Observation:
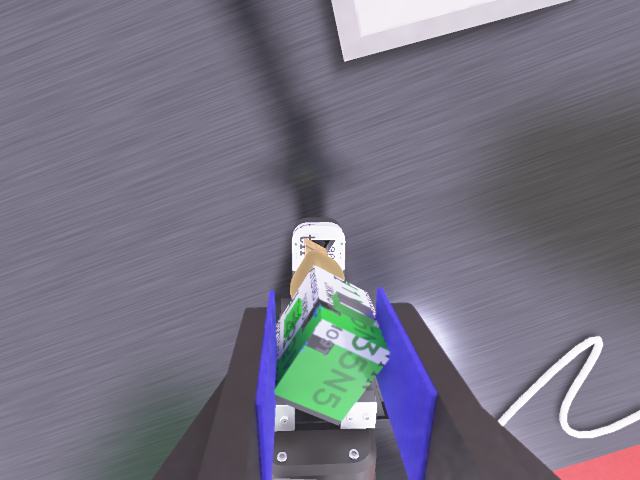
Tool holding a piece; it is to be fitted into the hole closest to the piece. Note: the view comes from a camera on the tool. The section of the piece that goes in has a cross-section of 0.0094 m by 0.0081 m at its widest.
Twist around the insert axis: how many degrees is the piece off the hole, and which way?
30°, clockwise

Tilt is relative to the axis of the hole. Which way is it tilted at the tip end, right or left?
left

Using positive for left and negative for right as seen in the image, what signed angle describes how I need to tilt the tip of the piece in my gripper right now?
-2°

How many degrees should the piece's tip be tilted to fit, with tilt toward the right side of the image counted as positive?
2°

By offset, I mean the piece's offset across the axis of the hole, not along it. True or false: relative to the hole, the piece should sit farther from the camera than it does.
True

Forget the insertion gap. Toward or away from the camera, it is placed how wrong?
Too much toward the camera

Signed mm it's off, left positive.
4.0 mm

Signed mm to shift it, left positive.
-4.0 mm

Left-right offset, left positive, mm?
4.0 mm

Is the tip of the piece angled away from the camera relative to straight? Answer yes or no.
no

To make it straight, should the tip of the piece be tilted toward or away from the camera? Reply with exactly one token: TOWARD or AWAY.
AWAY

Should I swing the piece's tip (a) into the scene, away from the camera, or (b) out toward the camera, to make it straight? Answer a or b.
a
